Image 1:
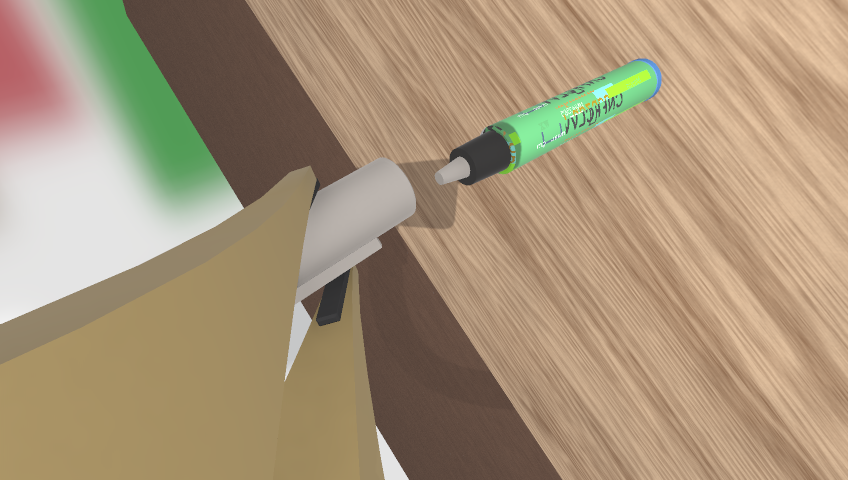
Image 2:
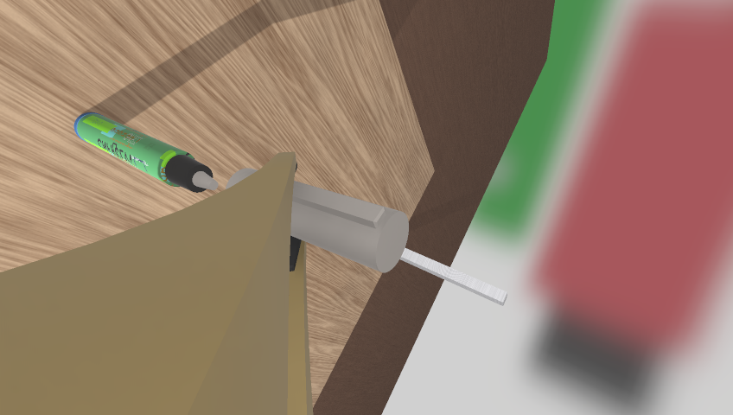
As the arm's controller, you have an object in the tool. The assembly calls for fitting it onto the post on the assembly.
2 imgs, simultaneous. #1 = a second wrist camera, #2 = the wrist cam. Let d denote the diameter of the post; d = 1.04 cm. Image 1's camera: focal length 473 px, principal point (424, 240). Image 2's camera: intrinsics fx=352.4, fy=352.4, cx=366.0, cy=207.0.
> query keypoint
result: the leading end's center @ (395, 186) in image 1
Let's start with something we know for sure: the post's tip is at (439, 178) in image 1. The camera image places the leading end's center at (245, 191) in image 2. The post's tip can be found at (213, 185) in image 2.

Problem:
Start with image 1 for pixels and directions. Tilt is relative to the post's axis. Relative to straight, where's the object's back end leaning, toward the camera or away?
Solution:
It's leaning away from the camera.

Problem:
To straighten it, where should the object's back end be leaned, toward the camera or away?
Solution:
It should be leaned toward the camera.

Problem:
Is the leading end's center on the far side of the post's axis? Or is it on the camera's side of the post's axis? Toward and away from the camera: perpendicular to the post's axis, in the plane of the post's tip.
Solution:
Far side

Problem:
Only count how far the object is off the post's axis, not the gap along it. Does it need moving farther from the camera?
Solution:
No.
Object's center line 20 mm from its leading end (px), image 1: (321, 230)
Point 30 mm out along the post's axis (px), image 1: (325, 234)
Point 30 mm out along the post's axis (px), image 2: (281, 217)
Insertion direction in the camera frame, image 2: [-0.82, -0.32, 0.47]
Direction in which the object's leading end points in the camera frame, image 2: [-0.82, -0.24, 0.52]
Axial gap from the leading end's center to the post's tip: 9 mm
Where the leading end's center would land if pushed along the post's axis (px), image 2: (227, 182)
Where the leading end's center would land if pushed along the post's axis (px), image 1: (425, 172)

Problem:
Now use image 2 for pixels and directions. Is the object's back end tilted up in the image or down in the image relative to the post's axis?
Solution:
Up

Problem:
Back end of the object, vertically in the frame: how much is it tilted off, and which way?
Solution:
4°, up

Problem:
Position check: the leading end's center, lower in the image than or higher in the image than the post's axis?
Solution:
Higher

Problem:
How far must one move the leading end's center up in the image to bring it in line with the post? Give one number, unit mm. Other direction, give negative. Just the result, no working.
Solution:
-3
